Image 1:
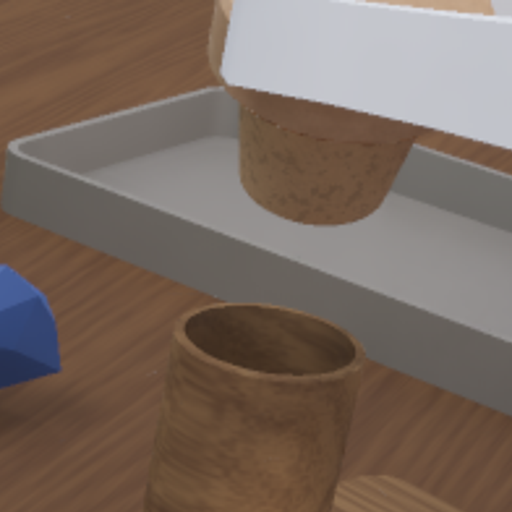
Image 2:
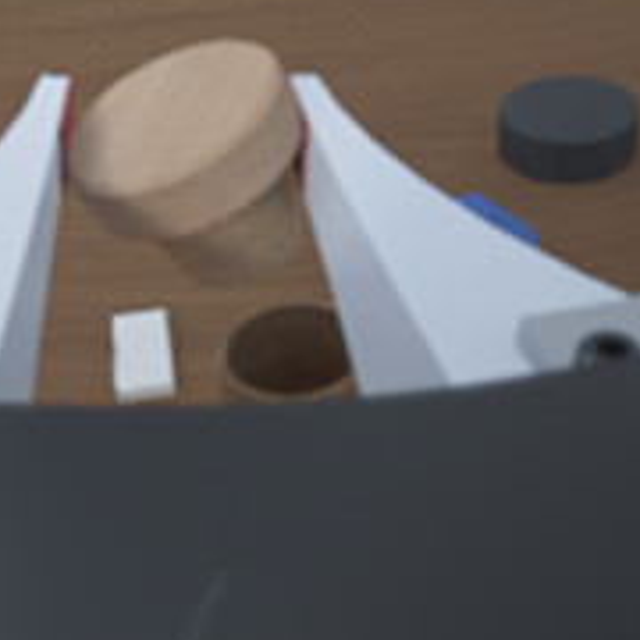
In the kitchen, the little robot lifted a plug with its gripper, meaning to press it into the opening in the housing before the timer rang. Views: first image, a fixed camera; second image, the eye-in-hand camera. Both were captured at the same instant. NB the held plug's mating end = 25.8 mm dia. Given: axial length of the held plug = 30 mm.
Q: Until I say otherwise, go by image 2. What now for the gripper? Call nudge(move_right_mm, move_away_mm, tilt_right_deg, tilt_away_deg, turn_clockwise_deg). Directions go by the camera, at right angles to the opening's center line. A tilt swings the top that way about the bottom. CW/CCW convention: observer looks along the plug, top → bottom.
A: nudge(6.9, 3.0, 17, 6, 0)
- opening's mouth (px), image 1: [269, 339]
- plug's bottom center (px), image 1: [312, 179]
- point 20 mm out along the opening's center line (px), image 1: [294, 214]
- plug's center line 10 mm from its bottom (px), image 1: [327, 120]
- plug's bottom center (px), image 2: [243, 243]
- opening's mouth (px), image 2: [294, 347]
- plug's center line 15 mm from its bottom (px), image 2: [206, 179]
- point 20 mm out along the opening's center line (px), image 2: [286, 264]
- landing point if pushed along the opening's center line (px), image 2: [258, 362]
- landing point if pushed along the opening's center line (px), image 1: [276, 359]
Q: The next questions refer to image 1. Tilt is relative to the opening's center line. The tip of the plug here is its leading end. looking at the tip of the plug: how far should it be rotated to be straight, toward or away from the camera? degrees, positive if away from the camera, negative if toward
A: -18°
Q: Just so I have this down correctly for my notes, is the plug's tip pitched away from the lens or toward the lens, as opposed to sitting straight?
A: Away
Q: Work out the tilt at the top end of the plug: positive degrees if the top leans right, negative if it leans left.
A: +2°
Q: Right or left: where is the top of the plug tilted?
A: right
